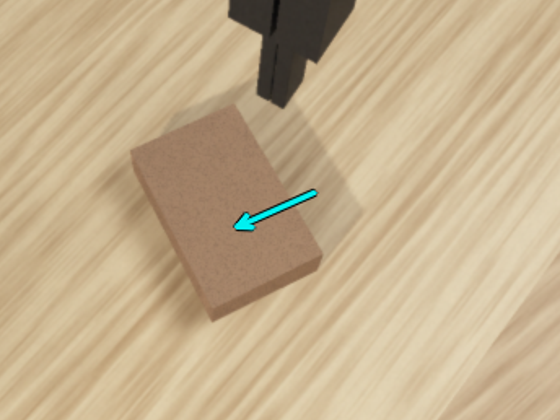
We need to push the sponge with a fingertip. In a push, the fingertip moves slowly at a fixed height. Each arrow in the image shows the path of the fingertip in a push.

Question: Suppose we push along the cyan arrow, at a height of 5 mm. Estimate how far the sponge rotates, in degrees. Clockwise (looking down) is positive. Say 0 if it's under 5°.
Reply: 17
